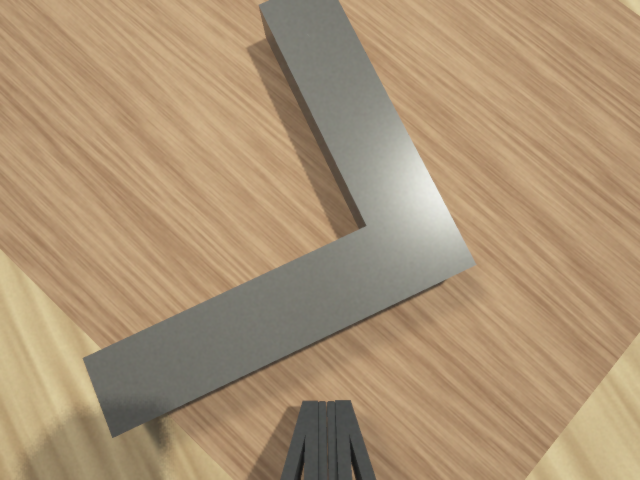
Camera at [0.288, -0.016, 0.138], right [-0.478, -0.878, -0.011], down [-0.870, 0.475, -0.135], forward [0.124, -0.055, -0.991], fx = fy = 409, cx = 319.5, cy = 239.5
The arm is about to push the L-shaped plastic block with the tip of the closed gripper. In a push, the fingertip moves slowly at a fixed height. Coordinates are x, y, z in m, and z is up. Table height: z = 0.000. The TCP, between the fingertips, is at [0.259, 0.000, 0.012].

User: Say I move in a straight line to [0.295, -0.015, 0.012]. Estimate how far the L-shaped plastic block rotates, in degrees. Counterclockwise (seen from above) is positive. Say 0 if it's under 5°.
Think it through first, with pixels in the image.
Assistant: The push goes from [326, 407] to [314, 277].
In the image, it goes mostly up.
The center of mass is at [309, 223].
The push's line passes through the center of mass.
Pushing up, through the center of mass, slides it with almost no turn.
Answer: 0
